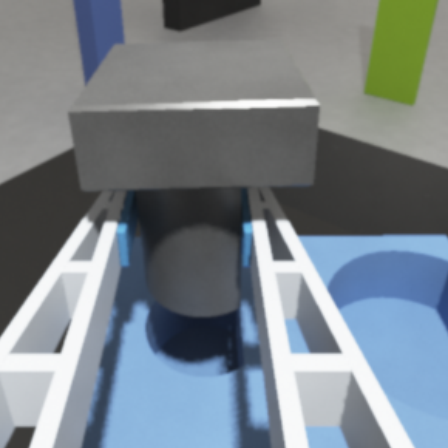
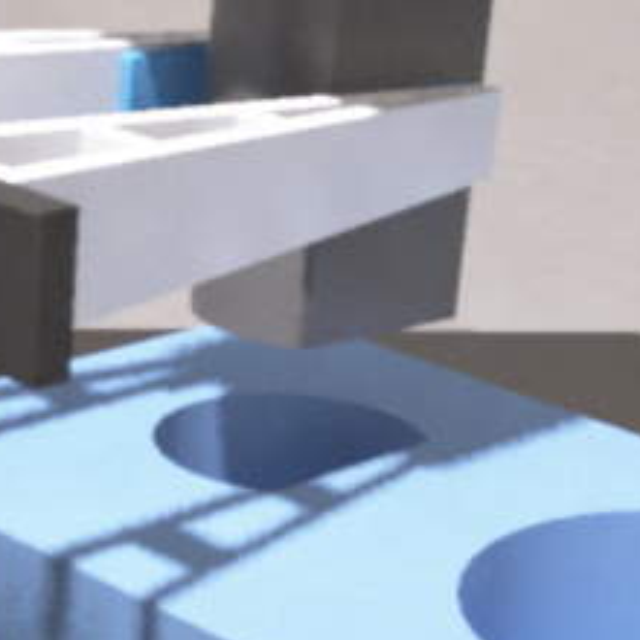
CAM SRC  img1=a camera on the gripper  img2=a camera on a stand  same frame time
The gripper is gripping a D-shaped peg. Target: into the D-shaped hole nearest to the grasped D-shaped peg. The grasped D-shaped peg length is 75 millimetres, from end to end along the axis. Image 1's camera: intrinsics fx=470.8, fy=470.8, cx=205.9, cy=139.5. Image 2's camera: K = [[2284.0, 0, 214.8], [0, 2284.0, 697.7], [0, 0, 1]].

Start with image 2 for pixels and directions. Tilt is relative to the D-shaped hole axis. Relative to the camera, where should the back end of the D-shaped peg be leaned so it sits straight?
Toward the camera
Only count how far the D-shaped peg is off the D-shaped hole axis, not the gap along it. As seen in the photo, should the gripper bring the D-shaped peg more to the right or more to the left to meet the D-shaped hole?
It should bring it more to the left.
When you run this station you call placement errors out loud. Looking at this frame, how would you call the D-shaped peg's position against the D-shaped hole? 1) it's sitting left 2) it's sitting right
2
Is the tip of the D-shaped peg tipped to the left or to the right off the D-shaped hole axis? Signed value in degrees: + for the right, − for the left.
-1
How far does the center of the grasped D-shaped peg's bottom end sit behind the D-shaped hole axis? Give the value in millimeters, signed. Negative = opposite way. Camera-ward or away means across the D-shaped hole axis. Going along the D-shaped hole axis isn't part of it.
4
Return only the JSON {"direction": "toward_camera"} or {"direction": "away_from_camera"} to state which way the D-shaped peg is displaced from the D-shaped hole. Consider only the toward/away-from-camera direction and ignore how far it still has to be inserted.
{"direction": "away_from_camera"}
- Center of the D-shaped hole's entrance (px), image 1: (205, 321)
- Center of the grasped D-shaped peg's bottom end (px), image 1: (204, 271)
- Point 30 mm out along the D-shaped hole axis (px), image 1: (204, 259)
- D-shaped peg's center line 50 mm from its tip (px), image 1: (199, 144)
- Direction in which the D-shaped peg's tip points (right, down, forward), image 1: [0.03, 0.90, 0.44]
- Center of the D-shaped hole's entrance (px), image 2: (292, 441)
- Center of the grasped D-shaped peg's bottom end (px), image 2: (325, 315)
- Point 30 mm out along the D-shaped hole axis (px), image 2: (306, 250)
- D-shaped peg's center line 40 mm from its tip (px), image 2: (350, 43)
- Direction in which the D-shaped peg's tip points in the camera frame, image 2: [-0.07, 0.91, 0.41]
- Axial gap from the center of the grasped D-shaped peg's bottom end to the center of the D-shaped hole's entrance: 19 mm
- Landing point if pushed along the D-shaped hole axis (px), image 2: (316, 432)
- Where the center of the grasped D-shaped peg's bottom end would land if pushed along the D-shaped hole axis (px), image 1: (204, 309)
